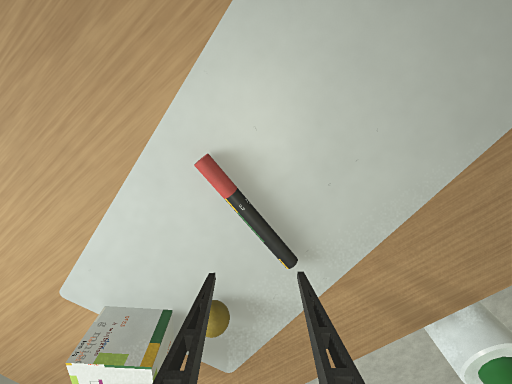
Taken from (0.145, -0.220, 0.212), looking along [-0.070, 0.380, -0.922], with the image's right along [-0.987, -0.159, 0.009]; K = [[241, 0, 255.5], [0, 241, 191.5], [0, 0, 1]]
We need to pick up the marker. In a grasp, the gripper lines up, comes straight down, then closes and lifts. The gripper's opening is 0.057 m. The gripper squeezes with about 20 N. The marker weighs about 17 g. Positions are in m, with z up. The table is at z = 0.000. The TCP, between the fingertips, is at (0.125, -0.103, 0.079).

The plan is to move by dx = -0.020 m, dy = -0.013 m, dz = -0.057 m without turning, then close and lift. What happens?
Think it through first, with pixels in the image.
Open fingertips: (248, 222) and (311, 221)
Their height above the table: 0.022 m
Way in: clear.
Between the pads: nothing. They close 0.006 m short of it.
Answer: The fingers miss it, and close on air.
